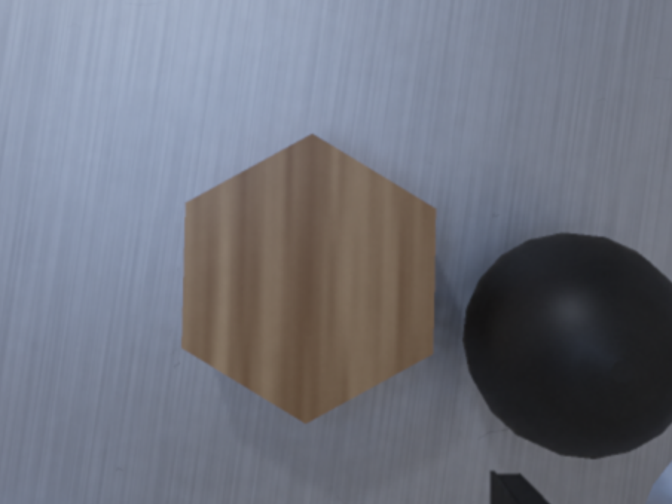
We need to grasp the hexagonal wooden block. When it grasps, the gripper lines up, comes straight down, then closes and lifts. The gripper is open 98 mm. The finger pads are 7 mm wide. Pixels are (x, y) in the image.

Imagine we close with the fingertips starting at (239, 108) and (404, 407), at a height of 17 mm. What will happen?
It's held firmly, and lifts cleanly.
